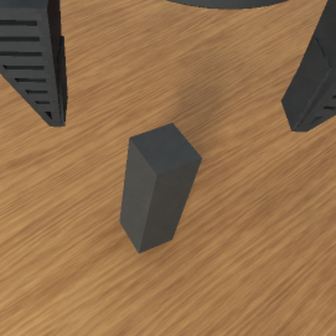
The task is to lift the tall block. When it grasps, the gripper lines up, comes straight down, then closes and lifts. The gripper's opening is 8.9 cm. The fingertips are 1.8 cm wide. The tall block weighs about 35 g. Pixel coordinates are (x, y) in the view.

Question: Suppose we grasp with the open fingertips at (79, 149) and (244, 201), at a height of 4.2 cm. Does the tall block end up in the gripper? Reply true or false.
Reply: true
